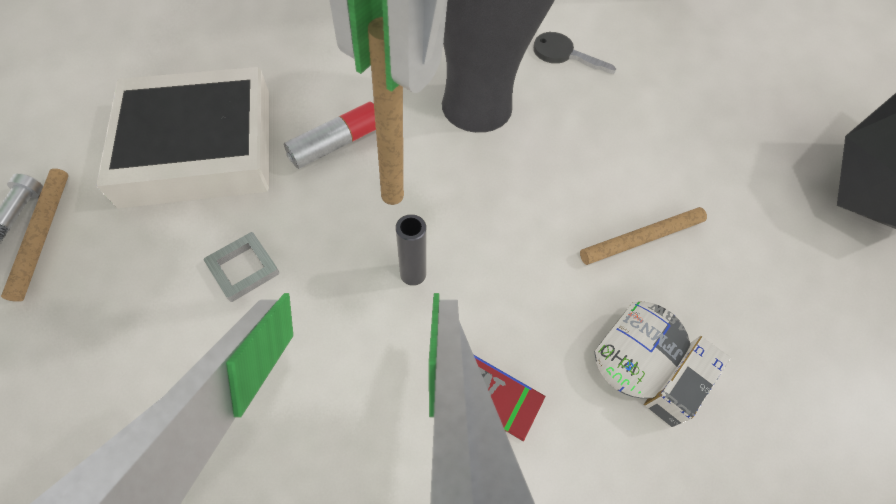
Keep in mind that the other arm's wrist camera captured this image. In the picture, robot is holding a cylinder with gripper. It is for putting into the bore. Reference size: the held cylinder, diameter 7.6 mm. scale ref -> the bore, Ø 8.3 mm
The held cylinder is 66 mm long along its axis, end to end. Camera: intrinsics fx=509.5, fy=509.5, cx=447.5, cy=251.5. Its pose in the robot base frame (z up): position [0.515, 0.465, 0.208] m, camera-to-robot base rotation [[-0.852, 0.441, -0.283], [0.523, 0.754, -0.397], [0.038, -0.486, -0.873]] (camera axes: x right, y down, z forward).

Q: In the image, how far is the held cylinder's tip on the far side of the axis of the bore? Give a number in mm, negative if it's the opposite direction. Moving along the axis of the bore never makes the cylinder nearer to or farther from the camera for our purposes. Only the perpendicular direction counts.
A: -3

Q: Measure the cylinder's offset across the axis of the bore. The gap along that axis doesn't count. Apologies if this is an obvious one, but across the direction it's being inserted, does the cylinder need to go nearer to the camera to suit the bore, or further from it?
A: further

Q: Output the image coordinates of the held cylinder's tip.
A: (392, 195)

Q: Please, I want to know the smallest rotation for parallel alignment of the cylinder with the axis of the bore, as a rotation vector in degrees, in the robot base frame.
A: [2, 1, 0]

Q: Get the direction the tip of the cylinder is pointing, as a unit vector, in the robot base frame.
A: [0.02, -0.03, -1.00]

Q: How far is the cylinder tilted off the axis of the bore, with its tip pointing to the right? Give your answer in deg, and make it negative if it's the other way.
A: -2

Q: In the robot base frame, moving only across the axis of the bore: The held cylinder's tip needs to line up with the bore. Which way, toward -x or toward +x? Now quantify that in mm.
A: 7 mm -x

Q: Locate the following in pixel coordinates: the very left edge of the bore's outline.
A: (400, 227)

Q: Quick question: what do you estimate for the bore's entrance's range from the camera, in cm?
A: 19.7 cm

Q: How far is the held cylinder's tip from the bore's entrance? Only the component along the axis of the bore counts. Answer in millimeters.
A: 26 mm

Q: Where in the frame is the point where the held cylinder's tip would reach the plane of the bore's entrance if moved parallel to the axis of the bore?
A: (396, 235)

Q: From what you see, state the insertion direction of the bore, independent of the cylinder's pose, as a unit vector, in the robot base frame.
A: [0.00, 0.00, -1.00]

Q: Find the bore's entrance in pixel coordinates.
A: (410, 226)

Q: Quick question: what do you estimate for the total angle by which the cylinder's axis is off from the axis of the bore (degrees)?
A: 2
